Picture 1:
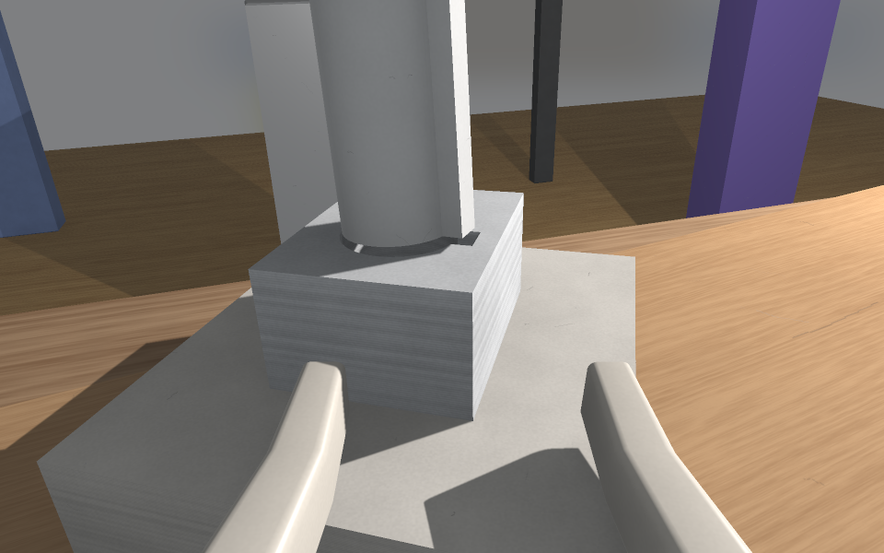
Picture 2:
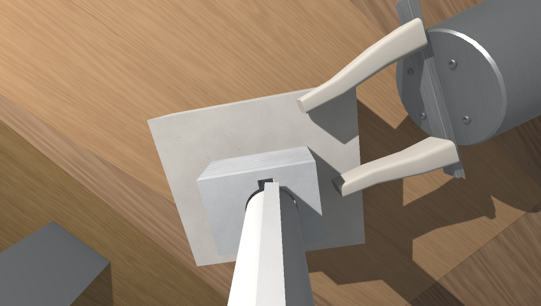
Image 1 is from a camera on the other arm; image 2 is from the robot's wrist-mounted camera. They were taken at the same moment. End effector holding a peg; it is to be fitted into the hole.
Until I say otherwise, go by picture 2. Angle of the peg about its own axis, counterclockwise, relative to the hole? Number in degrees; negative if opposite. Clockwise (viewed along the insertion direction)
-10
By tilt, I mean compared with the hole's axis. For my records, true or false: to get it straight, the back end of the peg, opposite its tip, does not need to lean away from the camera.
True
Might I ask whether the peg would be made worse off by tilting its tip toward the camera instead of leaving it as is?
Yes
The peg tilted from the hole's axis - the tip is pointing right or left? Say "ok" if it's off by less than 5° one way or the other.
ok
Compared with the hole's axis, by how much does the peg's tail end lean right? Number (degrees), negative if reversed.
0
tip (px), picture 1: [399, 225]
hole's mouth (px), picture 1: [400, 232]
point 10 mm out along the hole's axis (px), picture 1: [398, 197]
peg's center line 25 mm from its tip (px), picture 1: [390, 132]
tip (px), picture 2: [271, 212]
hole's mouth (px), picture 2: [271, 210]
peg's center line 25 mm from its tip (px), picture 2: [271, 241]
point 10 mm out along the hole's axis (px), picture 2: [271, 219]
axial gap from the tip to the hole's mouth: 2.1 mm
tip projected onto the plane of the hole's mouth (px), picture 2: [271, 210]
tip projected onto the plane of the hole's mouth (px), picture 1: [399, 232]
